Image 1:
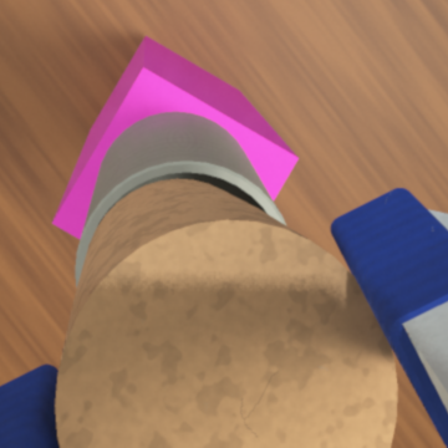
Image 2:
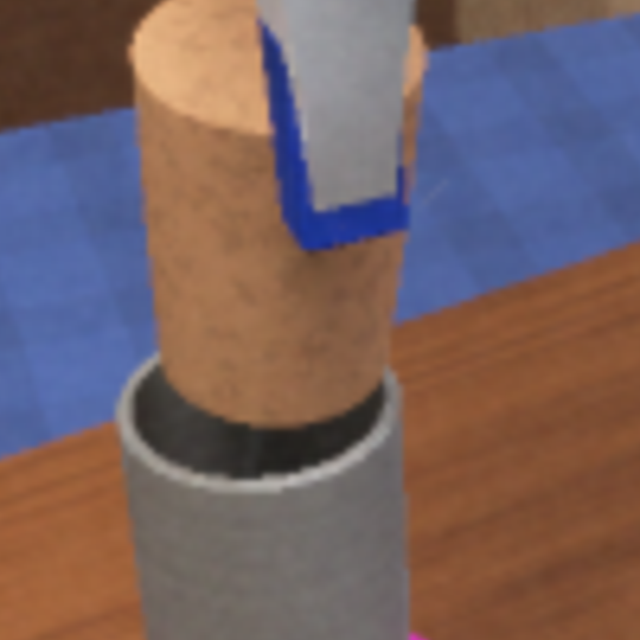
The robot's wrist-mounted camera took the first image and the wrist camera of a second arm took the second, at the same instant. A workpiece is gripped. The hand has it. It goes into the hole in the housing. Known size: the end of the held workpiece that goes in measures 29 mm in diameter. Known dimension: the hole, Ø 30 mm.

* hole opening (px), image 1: (186, 272)
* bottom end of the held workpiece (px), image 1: (178, 274)
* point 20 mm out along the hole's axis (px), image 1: (194, 332)
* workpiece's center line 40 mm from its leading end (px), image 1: (228, 392)
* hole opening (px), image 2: (257, 399)
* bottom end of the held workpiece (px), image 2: (273, 349)
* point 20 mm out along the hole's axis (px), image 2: (244, 255)
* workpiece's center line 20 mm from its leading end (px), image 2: (276, 209)
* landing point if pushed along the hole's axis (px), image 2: (277, 393)
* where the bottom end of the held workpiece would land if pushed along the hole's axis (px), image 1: (176, 258)
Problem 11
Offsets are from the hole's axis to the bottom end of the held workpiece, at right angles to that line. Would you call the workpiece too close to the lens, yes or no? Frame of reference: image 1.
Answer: Yes
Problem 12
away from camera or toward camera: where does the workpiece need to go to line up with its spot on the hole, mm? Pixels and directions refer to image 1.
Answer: away from camera, 2 mm
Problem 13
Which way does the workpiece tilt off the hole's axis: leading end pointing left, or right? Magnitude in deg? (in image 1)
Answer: left, 5 degrees
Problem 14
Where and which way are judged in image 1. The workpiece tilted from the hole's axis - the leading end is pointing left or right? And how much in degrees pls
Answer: left, 5 degrees
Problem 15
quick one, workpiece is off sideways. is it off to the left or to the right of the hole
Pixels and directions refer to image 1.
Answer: to the left
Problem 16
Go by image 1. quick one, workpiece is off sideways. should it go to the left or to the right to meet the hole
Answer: to the right
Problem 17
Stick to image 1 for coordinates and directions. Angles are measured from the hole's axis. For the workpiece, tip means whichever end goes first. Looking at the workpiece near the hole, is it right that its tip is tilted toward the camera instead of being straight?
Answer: No
